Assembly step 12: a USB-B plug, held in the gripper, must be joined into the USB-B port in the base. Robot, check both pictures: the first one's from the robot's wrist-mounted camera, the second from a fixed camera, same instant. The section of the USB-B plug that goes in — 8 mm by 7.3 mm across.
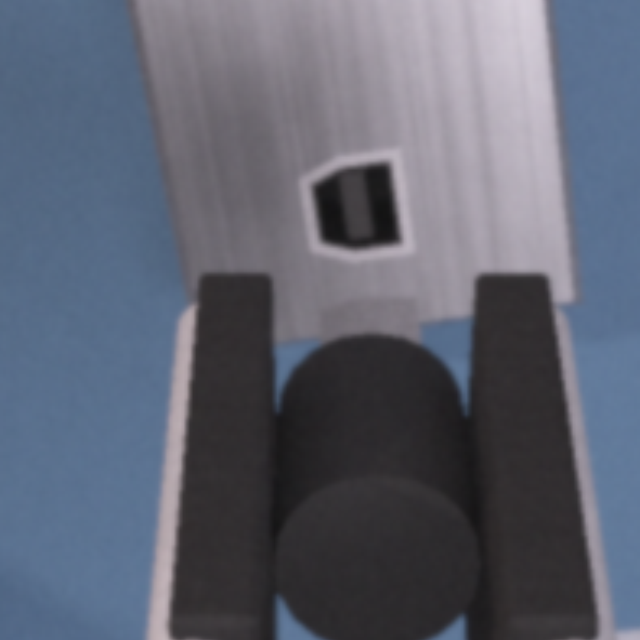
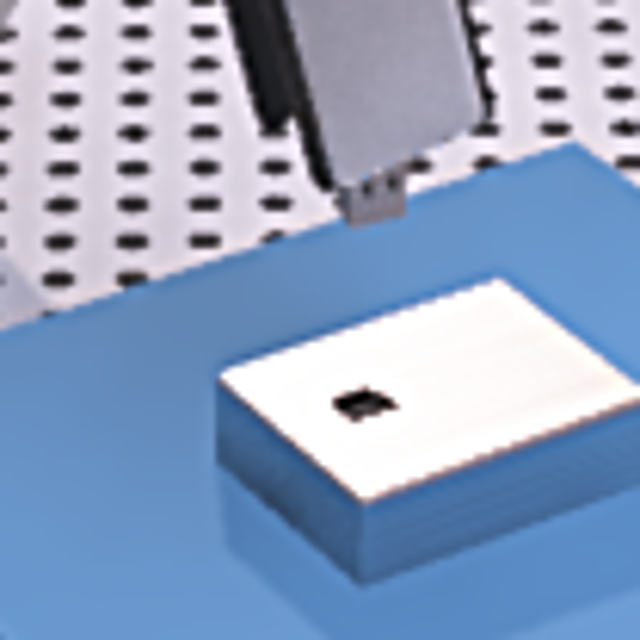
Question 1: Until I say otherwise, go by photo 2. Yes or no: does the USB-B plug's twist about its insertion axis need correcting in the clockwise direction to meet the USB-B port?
No
